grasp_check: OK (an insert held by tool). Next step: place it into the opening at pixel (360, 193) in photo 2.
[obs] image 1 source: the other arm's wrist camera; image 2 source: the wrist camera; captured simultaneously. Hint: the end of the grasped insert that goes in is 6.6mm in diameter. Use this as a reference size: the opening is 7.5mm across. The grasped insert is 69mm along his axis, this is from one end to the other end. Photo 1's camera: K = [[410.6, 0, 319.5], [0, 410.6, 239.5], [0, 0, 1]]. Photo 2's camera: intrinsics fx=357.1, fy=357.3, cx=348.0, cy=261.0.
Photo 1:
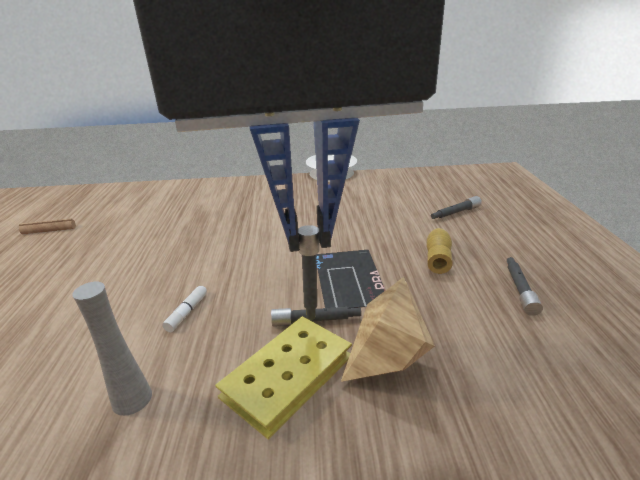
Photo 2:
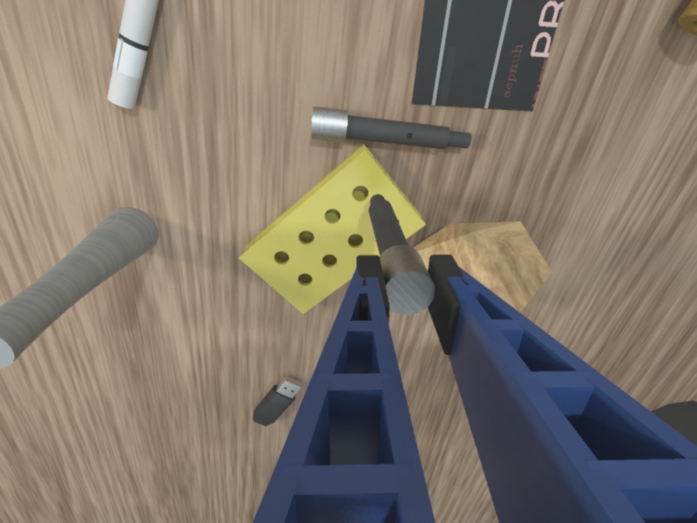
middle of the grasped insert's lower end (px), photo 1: (311, 317)
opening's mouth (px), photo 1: (303, 334)
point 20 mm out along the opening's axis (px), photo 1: (301, 312)
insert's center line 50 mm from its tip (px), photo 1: (309, 256)
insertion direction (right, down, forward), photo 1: [0.04, 0.86, 0.50]
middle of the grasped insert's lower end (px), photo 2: (377, 201)
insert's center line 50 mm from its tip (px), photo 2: (396, 258)
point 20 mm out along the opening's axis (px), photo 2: (363, 209)
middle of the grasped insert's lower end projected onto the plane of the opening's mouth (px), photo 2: (374, 191)
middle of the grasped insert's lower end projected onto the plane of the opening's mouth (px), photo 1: (311, 331)

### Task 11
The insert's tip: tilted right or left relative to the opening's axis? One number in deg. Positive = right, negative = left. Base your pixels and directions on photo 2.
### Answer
-1

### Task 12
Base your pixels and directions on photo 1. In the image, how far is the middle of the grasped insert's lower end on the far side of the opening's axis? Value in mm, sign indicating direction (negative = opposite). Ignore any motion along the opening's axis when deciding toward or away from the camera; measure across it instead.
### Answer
1.9

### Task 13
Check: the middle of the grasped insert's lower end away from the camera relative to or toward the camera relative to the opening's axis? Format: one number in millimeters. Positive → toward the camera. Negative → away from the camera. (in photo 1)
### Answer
-1.9

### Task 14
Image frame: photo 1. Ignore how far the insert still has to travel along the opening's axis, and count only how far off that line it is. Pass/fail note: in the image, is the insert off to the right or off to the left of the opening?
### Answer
Off to the right
